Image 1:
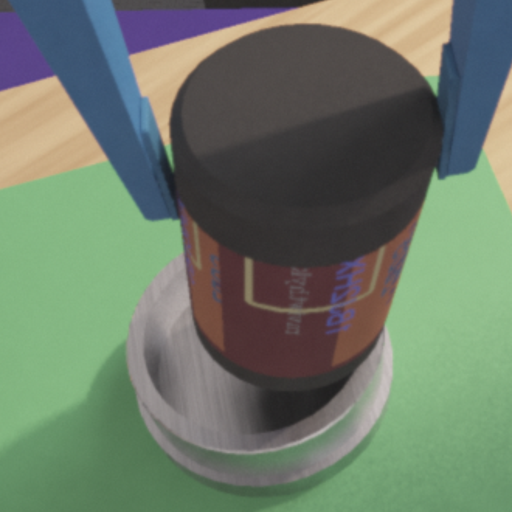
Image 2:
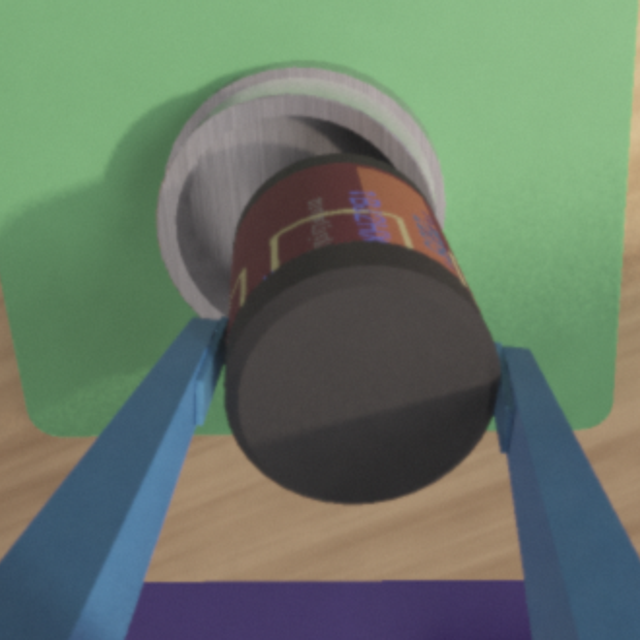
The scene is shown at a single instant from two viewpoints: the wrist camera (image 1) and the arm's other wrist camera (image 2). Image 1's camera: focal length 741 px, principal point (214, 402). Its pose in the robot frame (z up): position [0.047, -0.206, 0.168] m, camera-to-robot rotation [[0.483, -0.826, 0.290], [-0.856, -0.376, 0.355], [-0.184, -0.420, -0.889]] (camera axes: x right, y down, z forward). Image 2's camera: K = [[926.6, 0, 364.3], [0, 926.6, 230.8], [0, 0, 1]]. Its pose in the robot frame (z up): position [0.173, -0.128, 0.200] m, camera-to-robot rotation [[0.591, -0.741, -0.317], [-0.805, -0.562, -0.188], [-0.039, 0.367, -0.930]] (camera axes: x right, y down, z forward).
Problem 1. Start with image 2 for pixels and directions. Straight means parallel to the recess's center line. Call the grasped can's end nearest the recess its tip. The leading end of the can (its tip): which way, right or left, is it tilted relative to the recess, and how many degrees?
Left, 8°

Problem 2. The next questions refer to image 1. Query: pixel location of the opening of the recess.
(251, 331)

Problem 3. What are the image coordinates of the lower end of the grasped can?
(287, 309)

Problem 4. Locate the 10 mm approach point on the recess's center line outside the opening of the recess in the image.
(244, 305)

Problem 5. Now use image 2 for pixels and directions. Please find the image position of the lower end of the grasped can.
(336, 247)

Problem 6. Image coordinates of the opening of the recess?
(296, 233)

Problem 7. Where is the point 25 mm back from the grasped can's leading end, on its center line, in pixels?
(348, 309)

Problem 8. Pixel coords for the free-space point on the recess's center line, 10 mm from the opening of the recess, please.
(290, 253)

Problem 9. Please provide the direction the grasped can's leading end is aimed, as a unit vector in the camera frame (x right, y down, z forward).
[-0.10, -0.38, 0.92]

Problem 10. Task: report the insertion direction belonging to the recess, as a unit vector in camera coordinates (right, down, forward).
[0.04, -0.37, 0.93]

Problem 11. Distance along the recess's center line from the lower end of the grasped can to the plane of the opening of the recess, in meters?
0.0059 m

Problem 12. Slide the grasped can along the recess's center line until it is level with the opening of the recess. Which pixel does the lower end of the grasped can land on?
(338, 236)

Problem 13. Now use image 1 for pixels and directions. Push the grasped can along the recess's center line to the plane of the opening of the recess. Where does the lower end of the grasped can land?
(290, 325)

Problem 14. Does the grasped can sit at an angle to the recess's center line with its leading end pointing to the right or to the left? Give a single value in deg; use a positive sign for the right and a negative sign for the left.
-8

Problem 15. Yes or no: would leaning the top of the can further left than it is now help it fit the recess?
yes
